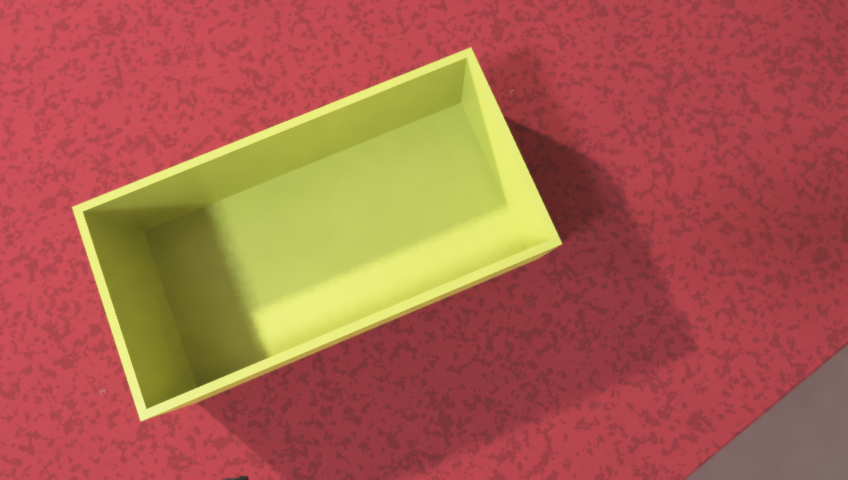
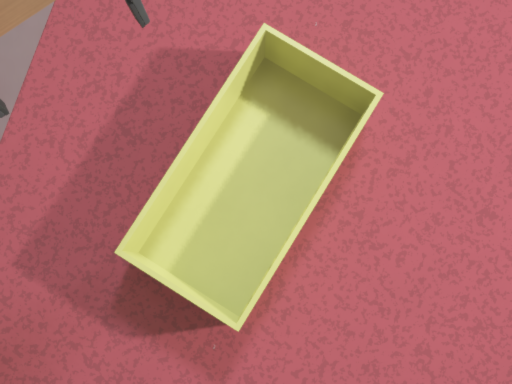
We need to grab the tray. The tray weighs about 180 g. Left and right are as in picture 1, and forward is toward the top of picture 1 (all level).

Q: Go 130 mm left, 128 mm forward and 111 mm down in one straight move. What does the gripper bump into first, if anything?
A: Nothing
